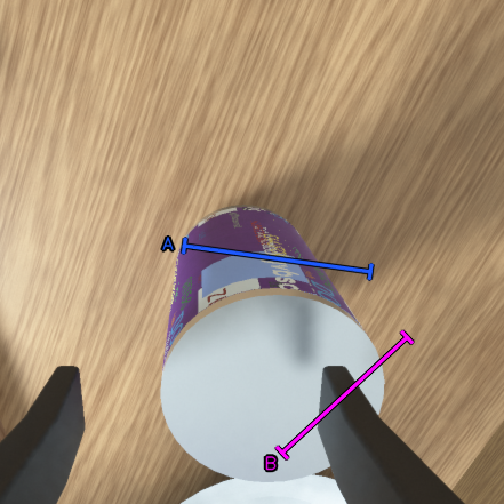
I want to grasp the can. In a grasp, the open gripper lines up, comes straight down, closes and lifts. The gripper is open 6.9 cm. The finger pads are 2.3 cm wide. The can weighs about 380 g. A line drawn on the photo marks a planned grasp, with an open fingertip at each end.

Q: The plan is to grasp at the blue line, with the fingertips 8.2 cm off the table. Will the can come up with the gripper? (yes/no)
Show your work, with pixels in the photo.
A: Open fingertips: (184, 245) and (370, 271)
Way in: clear.
The fingers overlap it by 2.8 cm from their tips.
They meet a corner or a slope.
That's too steep for friction to hold.
Answer: no
